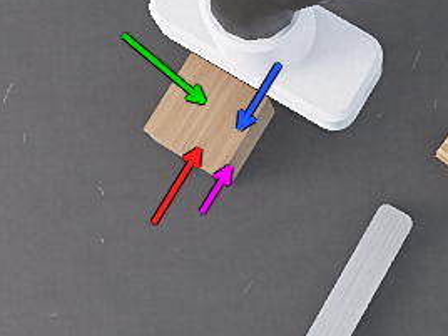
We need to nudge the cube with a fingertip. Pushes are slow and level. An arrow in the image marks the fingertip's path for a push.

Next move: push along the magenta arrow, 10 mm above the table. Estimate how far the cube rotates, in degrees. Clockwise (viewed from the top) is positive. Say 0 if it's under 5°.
-7
